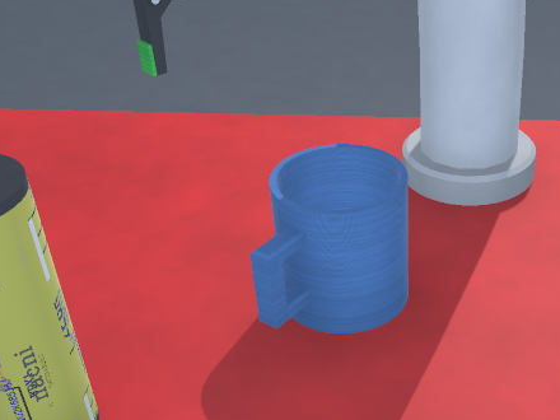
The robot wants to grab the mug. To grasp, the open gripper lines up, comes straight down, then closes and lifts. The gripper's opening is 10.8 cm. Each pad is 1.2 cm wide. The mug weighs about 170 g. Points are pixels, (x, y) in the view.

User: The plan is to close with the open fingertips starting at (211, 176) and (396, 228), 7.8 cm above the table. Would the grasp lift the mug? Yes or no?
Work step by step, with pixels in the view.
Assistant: Way in: clear.
Between the pads: nothing. They close 0.3 cm short of it.
Answer: No
